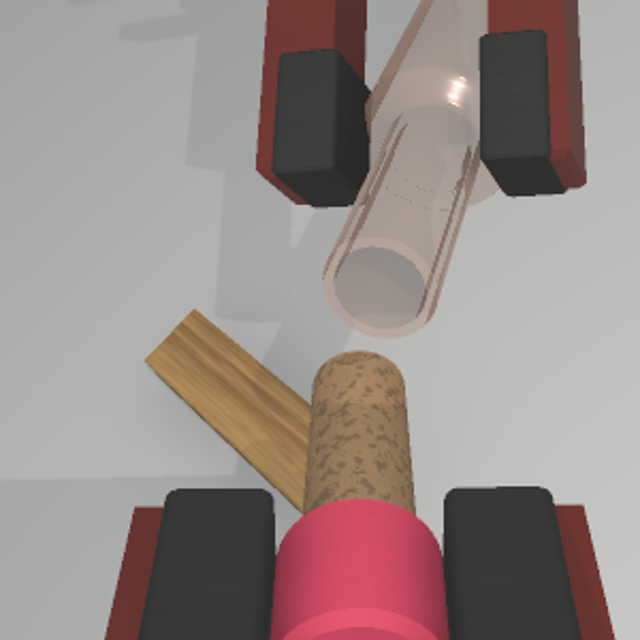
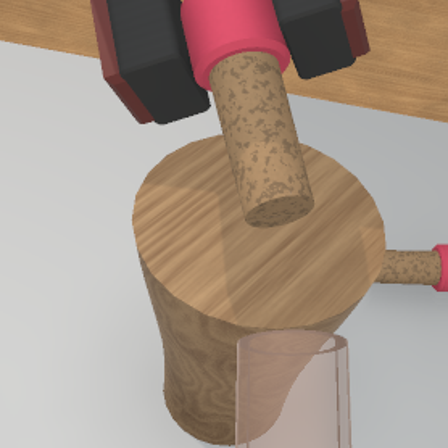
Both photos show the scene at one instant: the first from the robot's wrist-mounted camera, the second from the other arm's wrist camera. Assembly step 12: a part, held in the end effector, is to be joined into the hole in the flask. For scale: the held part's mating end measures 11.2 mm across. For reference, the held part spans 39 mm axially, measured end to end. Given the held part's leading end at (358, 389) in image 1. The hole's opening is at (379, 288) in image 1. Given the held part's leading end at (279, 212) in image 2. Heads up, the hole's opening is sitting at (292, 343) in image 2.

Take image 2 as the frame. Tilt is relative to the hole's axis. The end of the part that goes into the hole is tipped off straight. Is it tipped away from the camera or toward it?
toward

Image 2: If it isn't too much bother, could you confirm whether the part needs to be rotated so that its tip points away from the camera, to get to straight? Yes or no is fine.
Yes

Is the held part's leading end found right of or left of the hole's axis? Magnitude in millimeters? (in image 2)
Left, 2 mm

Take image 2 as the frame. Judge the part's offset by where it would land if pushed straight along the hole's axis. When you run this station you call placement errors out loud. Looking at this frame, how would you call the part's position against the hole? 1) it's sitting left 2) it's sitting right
1

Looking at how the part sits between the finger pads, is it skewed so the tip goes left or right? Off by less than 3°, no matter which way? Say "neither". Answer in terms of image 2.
neither

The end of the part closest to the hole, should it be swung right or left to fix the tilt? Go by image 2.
It should be swung left.
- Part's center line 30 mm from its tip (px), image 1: (359, 602)
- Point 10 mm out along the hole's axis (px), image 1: (361, 334)
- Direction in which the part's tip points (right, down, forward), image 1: [-0.01, -0.35, 0.94]
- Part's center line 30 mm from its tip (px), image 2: (237, 44)
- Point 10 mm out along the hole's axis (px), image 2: (292, 272)
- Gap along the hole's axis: 19 mm
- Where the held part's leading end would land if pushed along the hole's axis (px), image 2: (280, 344)
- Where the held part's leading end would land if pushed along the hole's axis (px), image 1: (393, 293)
